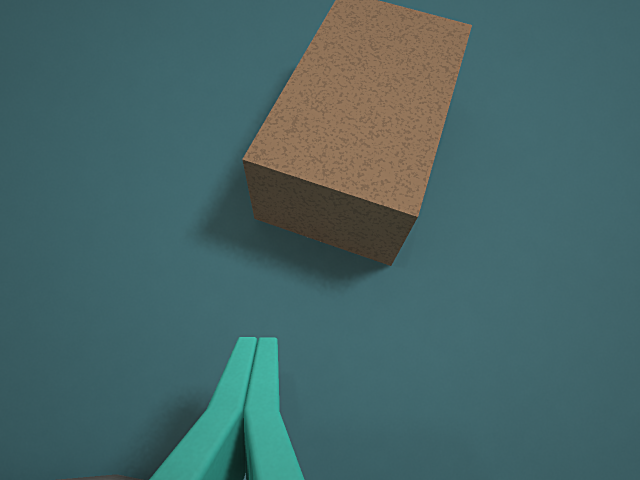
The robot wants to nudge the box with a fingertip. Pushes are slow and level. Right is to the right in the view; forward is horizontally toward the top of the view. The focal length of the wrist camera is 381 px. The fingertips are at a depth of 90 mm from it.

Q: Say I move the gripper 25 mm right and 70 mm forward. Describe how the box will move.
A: It slides along with almost no turn.

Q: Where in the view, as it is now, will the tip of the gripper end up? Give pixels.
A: [352, 143]

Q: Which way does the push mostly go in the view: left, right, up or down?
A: up
